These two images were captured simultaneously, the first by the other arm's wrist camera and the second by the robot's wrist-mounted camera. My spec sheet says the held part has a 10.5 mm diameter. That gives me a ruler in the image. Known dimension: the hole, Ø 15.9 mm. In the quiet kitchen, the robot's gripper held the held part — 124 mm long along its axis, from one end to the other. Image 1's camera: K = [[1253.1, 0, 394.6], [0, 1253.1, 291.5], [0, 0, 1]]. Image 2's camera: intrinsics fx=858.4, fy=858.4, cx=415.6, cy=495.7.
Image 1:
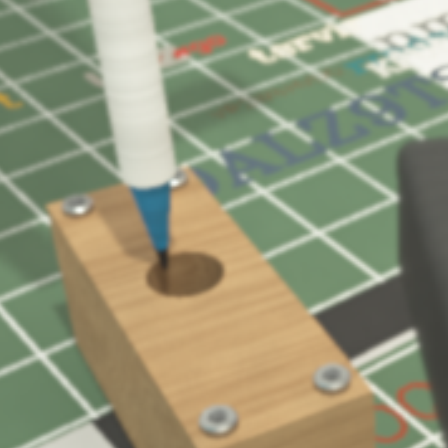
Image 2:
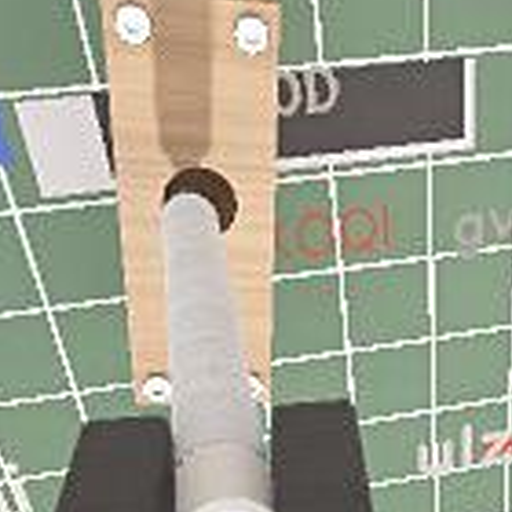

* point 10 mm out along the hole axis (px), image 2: [202, 221]
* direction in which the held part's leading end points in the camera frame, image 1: [0.04, 0.82, 0.57]
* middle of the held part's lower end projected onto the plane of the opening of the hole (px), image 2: [185, 187]
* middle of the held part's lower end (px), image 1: [165, 268]
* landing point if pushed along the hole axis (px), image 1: [165, 269]
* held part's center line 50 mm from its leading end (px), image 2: [196, 274]
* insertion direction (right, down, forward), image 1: [0.02, 0.80, 0.60]
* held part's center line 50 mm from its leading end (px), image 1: [125, 38]
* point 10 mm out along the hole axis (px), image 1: [179, 233]

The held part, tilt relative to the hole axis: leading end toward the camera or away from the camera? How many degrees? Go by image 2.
away, 2.8°

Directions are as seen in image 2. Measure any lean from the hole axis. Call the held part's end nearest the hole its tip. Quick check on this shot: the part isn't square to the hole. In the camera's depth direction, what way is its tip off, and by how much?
Away from the camera, 2.8°
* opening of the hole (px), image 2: [200, 204]

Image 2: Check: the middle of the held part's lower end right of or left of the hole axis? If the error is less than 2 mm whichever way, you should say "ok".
left

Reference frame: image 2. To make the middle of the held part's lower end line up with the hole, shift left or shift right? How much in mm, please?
right, 3 mm
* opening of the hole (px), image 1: [185, 274]

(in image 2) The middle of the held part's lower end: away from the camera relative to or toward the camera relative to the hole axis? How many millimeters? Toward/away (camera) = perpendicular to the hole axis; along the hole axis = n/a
toward, 4 mm

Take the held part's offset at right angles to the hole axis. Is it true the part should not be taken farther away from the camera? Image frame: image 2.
No
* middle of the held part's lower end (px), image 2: [185, 187]
